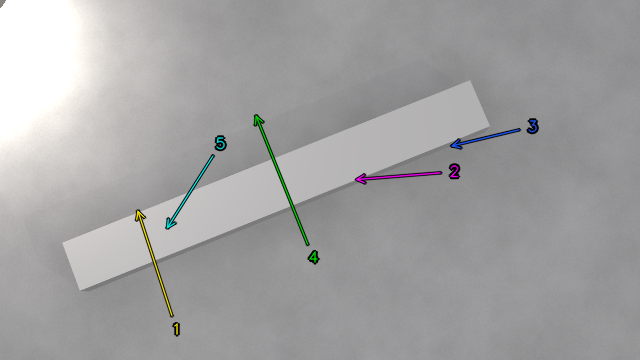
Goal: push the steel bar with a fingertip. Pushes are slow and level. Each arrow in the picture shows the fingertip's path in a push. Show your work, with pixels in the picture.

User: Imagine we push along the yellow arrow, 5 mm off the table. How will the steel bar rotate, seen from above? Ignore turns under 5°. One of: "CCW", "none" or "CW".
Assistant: Center of mass: [278, 186]
Path: [172, 315] to [138, 211]
Looking along the push, its line passes 79 mm left of the center of mass.
Pushing on the left turns it clockwise.
Answer: CW
